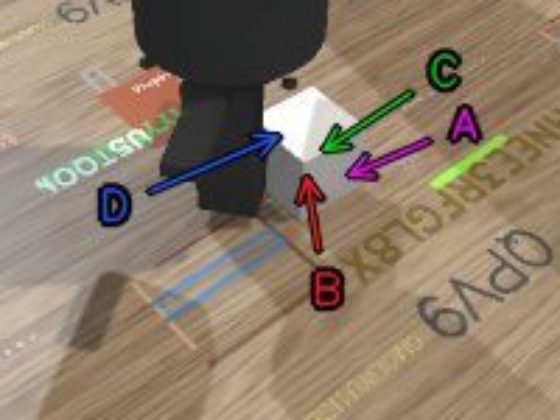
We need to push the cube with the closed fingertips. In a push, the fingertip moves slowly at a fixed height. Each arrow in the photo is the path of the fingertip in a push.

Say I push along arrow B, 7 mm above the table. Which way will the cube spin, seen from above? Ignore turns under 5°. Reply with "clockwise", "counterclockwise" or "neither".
clockwise
